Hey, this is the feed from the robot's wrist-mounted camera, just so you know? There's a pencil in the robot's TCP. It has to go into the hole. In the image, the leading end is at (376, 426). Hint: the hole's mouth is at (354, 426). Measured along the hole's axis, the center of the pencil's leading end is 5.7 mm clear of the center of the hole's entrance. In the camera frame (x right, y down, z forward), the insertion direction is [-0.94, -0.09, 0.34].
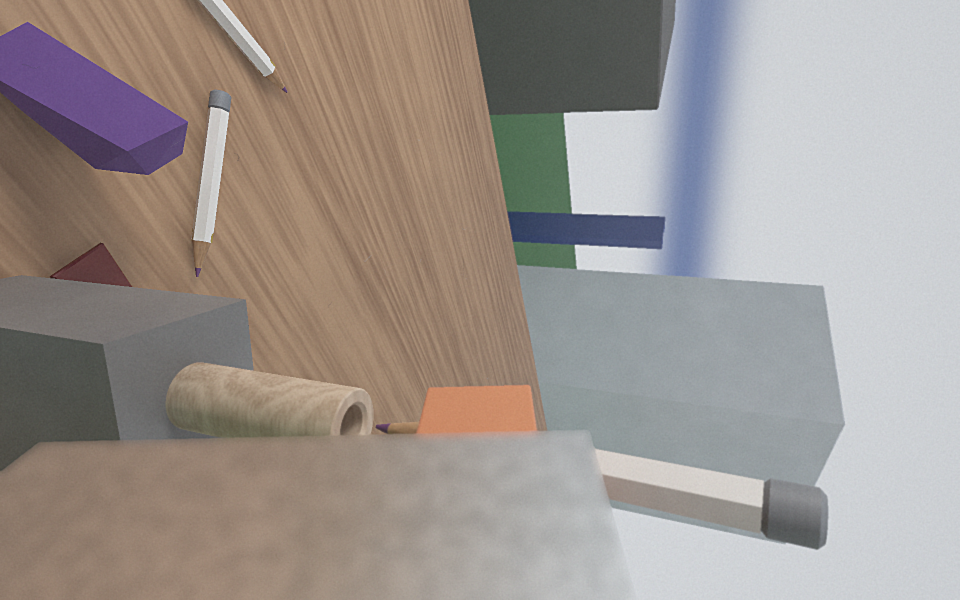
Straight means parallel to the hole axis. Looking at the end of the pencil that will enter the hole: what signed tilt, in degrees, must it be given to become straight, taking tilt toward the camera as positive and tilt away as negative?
8.4°
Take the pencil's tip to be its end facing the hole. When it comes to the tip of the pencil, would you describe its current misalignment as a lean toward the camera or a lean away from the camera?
Away
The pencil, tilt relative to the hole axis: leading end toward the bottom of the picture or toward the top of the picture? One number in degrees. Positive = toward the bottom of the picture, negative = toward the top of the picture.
-0.9
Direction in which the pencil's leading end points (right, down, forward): [-0.88, -0.06, 0.47]
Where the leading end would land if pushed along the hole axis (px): (356, 422)
